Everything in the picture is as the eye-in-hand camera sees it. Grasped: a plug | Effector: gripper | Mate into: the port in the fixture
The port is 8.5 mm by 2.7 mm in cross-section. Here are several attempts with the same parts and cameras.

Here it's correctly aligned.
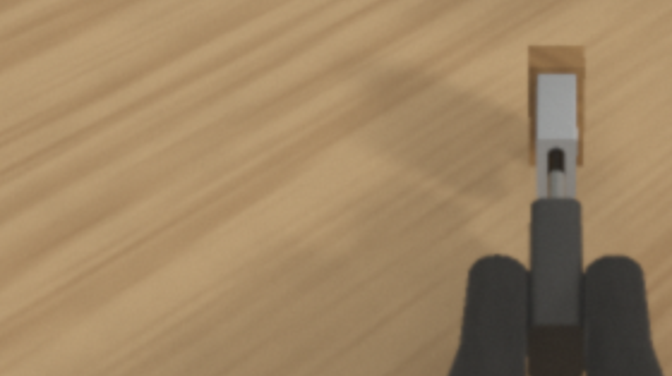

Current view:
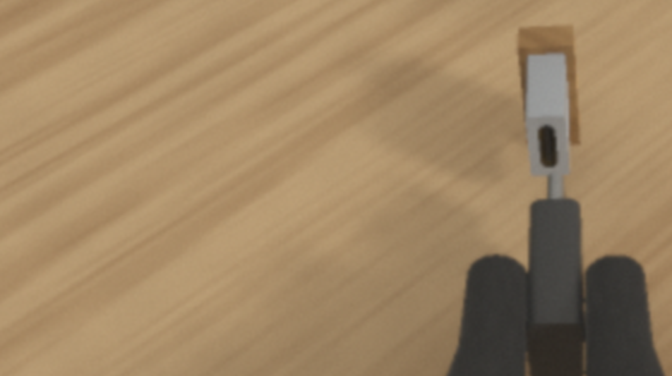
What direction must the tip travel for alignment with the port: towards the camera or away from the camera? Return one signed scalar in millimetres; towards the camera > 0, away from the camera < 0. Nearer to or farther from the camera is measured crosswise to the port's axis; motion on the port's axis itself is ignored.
1
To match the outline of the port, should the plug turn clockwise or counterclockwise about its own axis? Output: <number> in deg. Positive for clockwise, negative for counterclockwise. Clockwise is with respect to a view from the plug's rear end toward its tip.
-1
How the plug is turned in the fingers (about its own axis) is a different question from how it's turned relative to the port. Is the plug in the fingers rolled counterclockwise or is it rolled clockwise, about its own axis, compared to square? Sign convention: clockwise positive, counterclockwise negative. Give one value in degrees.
-2
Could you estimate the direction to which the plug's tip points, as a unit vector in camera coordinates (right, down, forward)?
[0.00, -0.68, 0.74]
